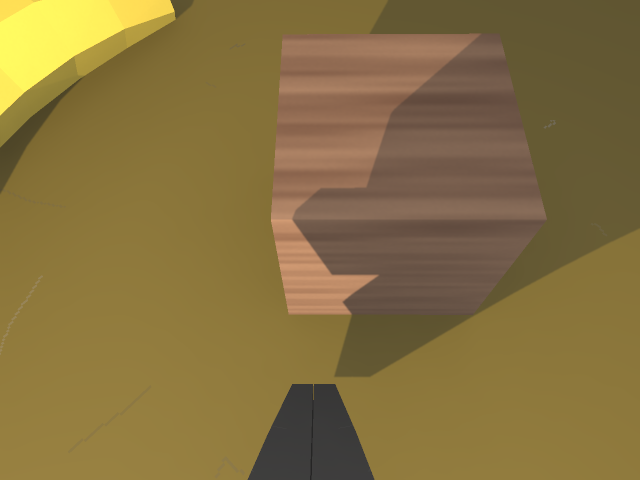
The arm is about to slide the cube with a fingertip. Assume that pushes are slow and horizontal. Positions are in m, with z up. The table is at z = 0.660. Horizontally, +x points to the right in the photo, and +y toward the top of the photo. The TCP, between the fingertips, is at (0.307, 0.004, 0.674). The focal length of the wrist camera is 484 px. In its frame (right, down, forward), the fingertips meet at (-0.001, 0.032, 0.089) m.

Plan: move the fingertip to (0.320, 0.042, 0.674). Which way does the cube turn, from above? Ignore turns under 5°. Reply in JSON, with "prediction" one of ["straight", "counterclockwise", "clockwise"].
{"prediction": "straight"}

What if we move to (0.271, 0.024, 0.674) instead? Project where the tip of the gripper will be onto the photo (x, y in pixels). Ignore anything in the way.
(138, 308)

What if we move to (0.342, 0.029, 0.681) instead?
(495, 270)

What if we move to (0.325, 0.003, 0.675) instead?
(416, 419)
